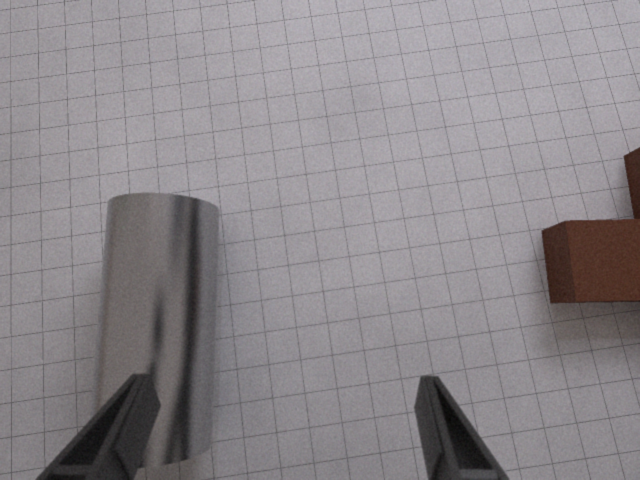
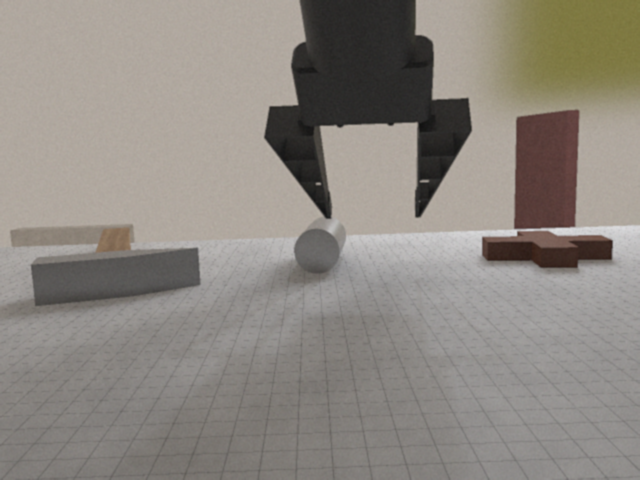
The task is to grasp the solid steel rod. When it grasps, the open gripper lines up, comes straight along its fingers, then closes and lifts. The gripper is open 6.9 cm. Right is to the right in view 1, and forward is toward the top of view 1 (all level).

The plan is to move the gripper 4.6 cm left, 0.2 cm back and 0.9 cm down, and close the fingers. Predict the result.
It slips out of the fingers as they lift.
